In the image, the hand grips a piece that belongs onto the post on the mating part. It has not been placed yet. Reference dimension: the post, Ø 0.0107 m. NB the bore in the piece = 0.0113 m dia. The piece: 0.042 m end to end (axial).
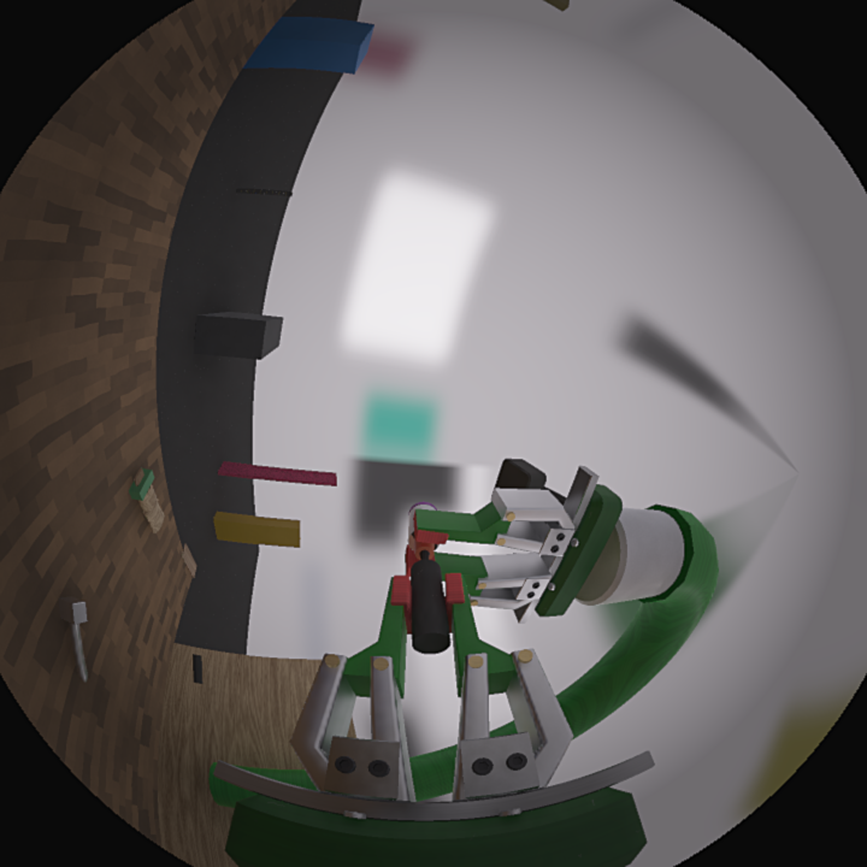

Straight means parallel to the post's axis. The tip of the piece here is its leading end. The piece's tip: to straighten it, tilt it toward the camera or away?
Toward, by 2.1°.
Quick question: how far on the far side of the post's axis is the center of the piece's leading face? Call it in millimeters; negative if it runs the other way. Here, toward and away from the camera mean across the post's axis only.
-5
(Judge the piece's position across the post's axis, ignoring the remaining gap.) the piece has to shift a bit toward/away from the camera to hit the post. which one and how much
away, 5 mm
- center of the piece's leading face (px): (425, 570)
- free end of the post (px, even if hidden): (424, 562)
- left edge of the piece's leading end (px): (410, 570)
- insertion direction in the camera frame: [-0.04, -0.29, 0.96]
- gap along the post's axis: 12 mm
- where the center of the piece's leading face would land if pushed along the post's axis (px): (425, 553)
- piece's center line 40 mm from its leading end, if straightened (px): (428, 642)
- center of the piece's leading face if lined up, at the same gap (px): (425, 578)
